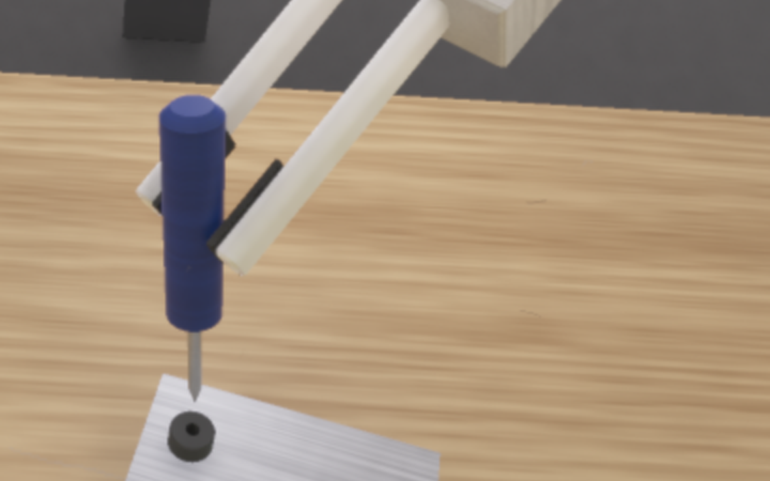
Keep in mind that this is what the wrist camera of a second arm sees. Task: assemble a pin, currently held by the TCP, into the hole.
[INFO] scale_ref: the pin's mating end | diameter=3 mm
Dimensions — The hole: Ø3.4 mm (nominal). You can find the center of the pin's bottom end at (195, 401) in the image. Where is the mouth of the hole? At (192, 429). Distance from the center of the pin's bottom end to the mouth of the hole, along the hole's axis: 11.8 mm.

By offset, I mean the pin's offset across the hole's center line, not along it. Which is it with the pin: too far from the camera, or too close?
Too close to the camera, 0.9 mm.
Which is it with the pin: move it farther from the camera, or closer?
Move it farther from the camera, 0.9 mm.
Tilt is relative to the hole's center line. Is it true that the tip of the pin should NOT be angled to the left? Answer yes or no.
no
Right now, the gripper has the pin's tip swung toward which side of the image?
Right
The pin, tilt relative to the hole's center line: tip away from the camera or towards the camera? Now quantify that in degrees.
Towards, 6 deg
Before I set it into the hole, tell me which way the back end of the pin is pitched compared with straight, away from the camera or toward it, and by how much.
Away from the camera by 6°
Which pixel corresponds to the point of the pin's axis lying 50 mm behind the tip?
(193, 218)
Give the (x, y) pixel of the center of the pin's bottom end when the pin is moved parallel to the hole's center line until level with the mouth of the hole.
(189, 432)
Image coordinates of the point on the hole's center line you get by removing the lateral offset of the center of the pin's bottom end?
(198, 399)
